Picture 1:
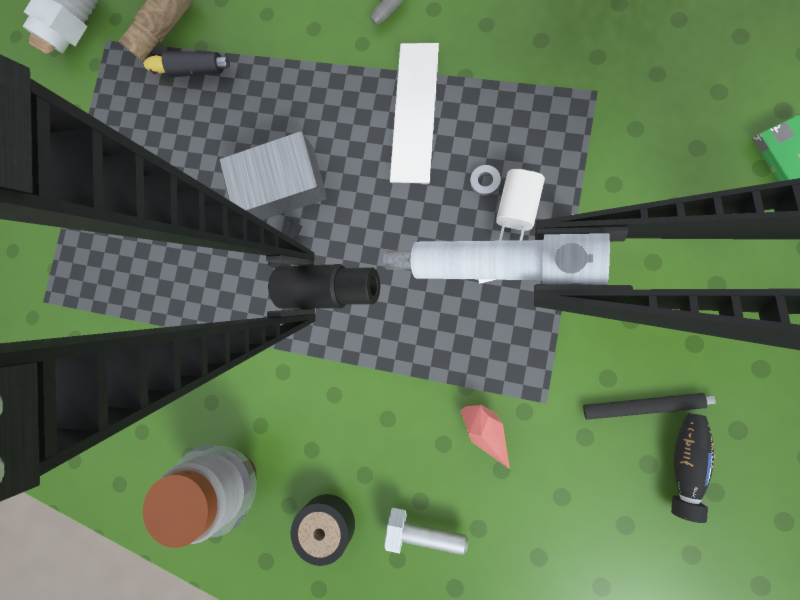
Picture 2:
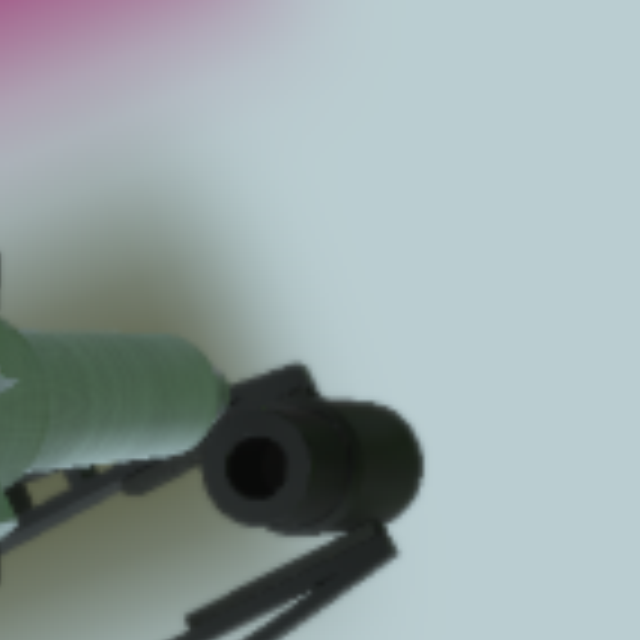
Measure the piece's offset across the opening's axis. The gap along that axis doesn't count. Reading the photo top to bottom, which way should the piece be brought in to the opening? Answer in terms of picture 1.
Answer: Toward the bottom

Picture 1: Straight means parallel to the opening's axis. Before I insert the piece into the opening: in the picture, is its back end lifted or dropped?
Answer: Dropped
